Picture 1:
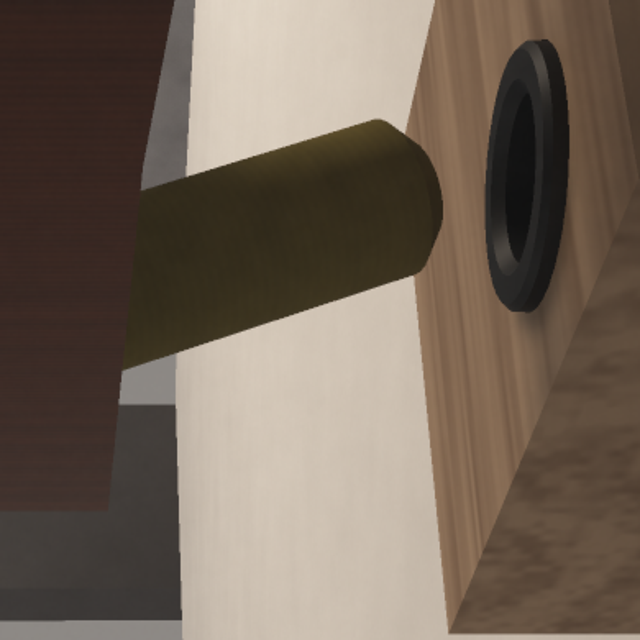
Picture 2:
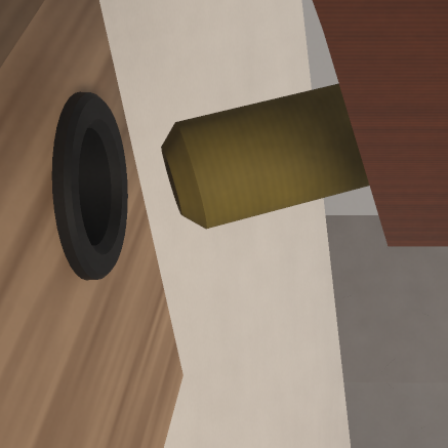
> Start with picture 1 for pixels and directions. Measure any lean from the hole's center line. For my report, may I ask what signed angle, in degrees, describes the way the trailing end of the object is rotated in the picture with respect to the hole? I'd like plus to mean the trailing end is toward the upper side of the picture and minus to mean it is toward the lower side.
-15.6°
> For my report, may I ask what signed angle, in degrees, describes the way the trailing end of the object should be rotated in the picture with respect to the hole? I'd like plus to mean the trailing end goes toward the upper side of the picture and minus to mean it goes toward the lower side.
+15.6°
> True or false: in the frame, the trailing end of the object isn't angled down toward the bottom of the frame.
False
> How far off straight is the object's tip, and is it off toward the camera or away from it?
16.9°, away from the camera
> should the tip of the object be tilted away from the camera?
no
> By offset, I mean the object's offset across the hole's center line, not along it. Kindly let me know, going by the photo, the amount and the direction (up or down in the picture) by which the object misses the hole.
Down, 0.6 mm
